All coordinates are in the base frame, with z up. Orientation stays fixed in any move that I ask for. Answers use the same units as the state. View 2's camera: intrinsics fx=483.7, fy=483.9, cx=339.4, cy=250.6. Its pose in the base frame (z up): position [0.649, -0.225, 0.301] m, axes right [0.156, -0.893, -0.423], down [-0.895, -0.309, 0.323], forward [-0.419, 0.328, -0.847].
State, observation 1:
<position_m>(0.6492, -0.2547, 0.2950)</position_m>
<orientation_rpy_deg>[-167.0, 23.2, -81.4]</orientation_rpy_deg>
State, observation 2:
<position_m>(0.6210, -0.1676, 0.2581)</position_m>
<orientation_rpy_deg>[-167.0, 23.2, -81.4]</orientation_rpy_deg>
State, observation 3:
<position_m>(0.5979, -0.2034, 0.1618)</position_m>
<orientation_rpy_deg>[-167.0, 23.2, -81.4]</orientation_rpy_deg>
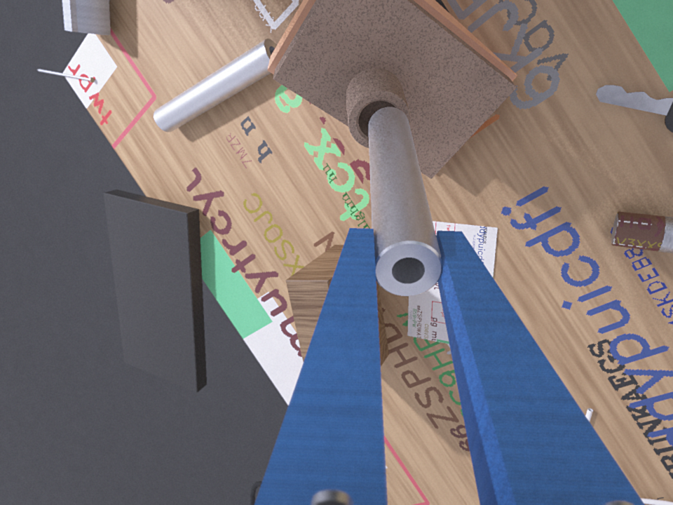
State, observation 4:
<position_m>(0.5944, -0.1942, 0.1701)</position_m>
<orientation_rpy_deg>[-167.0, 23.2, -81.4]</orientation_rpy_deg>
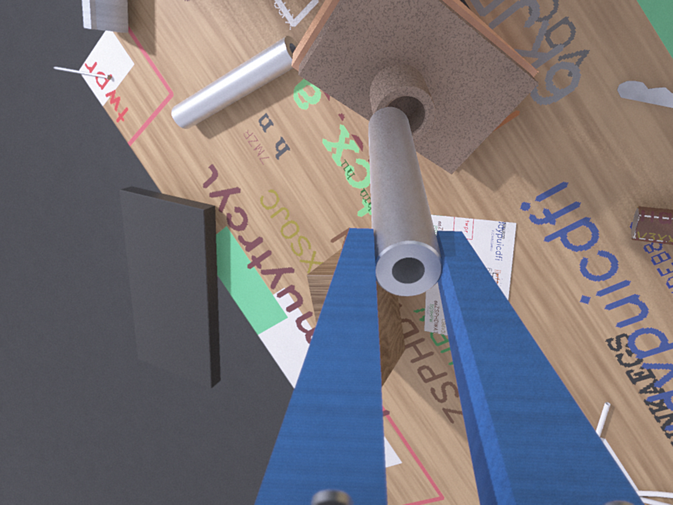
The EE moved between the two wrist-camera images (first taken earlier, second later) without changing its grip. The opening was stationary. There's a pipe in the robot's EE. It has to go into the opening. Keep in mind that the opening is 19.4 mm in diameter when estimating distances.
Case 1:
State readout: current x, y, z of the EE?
(0.5944, -0.1942, 0.1701)
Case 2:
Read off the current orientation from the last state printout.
[-167.0, 23.2, -81.4]
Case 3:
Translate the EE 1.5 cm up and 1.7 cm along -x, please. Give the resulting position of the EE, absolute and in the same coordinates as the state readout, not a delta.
(0.5774, -0.1942, 0.1851)
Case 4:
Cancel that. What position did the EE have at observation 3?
(0.5979, -0.2034, 0.1618)
